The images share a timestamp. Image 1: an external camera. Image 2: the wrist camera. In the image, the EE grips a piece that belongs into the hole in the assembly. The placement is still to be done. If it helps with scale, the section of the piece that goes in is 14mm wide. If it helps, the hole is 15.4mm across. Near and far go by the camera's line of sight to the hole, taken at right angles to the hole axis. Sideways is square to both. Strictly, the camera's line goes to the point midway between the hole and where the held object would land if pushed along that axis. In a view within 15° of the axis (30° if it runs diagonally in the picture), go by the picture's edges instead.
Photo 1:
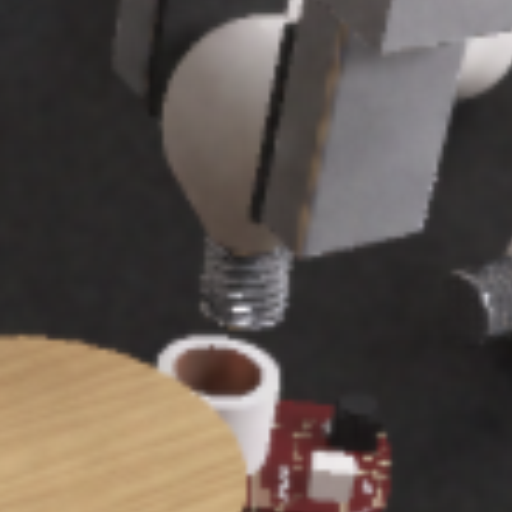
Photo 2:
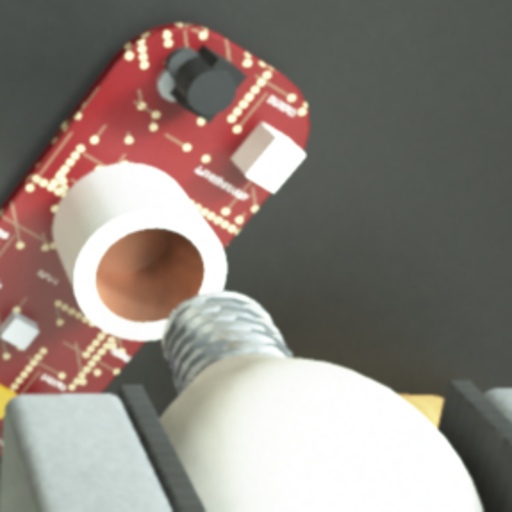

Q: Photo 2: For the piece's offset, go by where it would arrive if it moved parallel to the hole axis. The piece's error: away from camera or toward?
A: Away from the camera.
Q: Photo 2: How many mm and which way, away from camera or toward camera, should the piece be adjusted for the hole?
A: 2.4 mm toward the camera.
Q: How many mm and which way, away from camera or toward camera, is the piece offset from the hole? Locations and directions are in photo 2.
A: 2.4 mm away from the camera.
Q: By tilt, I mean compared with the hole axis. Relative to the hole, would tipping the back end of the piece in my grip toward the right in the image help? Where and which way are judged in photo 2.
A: Yes
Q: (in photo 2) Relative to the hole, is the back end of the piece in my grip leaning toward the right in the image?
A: No
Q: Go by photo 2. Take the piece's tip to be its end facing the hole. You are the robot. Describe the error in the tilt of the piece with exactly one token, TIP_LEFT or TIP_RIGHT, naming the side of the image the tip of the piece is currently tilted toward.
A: TIP_RIGHT
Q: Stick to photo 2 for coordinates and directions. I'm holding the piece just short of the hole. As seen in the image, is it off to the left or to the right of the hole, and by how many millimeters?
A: To the right, 3.4 mm
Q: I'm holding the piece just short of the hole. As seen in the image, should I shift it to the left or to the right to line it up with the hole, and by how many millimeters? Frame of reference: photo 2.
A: To the left, 3.4 mm
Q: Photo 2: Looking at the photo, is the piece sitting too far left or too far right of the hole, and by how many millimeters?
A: Too far right, 3.4 mm
